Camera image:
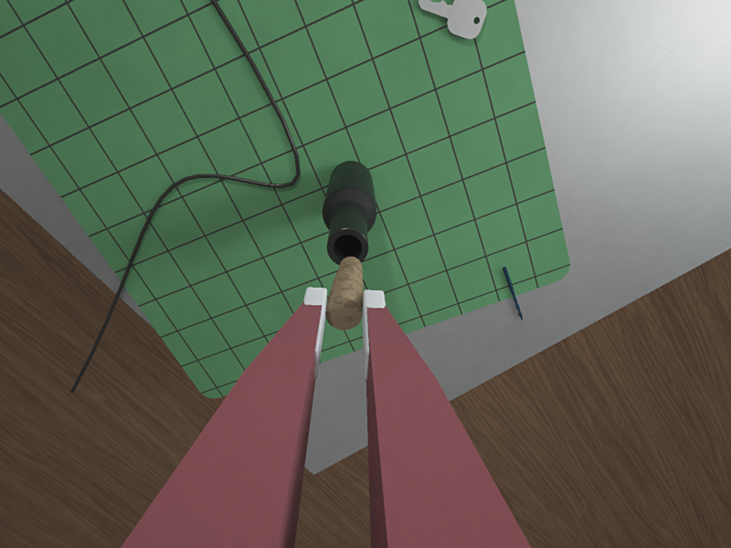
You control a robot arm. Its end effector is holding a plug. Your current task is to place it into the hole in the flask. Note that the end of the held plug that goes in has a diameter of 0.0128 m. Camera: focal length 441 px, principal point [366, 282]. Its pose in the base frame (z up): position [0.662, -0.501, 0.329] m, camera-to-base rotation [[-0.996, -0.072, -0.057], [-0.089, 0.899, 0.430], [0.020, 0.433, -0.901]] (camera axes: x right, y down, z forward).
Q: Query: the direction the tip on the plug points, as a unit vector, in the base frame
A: [-0.05, 0.00, -1.00]
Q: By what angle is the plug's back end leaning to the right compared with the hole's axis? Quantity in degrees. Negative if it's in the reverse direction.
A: -3
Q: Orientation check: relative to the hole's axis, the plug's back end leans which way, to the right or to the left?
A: left
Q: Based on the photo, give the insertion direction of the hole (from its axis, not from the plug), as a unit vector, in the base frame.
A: [0.00, 0.00, -1.00]
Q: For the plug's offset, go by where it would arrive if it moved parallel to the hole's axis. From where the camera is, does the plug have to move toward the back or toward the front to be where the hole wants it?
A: front
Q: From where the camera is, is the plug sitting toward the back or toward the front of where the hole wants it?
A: back
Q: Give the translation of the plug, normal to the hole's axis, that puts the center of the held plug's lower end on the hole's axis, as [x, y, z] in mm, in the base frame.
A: [2.0, -4.3, 0.0]
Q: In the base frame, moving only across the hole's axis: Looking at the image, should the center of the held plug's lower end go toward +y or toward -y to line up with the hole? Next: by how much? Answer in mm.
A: 4.3 mm -y
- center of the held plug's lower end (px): [350, 266]
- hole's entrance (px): [347, 248]
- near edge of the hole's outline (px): [348, 234]
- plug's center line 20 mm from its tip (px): [347, 286]
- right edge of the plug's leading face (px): [361, 267]
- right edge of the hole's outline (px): [362, 248]
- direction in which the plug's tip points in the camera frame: [0.03, -0.43, 0.90]
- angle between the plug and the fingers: 5°
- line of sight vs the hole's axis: 21°
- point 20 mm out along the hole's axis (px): [346, 265]
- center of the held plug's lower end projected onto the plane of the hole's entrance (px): [351, 257]
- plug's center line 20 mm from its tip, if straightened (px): [350, 286]
